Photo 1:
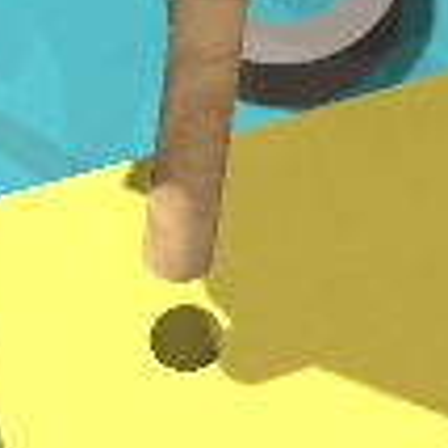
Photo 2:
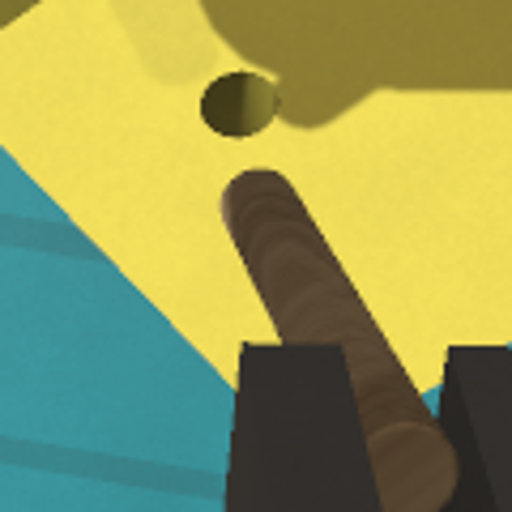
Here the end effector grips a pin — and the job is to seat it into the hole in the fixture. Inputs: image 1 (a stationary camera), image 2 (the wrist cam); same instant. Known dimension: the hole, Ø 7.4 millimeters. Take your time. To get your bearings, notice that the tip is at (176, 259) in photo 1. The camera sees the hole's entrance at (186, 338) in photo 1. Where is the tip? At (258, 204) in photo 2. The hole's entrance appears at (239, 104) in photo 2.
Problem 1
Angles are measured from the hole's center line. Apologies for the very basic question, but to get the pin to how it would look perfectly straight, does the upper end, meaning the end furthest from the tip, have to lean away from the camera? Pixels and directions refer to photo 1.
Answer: No

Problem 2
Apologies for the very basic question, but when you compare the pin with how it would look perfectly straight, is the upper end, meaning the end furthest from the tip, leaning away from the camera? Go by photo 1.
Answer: Yes

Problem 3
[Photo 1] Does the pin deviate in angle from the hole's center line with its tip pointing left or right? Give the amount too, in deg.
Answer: left, 9°

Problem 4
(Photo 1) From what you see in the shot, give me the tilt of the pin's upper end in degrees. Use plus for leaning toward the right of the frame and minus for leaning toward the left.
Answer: 9°

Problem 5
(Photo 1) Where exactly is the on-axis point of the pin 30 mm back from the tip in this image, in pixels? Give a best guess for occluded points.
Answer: (207, 28)

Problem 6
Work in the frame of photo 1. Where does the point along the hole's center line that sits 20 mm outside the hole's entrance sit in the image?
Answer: (176, 242)

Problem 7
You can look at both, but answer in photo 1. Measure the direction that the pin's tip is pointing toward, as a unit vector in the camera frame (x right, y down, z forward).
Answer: [-0.11, 0.71, 0.69]

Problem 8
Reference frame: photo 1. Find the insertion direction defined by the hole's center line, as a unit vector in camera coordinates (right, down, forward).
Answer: [0.02, 0.49, 0.87]

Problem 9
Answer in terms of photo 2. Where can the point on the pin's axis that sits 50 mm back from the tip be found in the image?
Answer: (372, 413)

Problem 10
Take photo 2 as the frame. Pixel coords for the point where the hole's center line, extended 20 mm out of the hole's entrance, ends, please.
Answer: (264, 227)

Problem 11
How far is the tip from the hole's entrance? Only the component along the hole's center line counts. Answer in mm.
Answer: 16.5 mm

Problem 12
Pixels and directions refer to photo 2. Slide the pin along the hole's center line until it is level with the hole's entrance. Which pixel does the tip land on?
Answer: (237, 105)

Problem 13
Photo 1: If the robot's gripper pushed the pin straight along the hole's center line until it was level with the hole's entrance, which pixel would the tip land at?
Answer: (185, 337)
